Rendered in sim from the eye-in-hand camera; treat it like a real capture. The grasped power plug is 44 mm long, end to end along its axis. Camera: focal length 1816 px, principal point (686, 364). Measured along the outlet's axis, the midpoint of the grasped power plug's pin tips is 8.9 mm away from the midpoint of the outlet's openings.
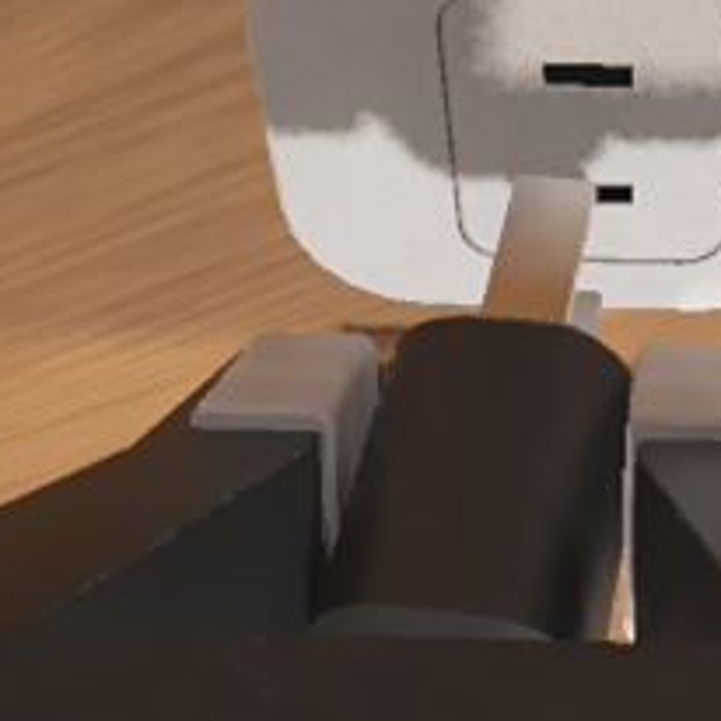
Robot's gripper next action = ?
Swing the grasped power plug's back end 6° right and 3° to the near side, pivoting on its leading end. Shift the grasped power plug 2 mm right and 3 mm to the near side. Then slide it straight in.

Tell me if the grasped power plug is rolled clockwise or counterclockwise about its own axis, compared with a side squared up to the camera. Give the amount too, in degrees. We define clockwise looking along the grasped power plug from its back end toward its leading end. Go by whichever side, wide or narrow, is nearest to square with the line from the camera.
Counterclockwise, 12°
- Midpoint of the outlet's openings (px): (590, 136)
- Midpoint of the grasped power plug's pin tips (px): (561, 238)
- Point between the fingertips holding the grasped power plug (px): (507, 440)
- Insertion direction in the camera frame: [0.02, -0.74, 0.67]
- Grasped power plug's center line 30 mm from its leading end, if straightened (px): (532, 539)
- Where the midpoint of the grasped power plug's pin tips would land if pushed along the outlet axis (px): (568, 164)
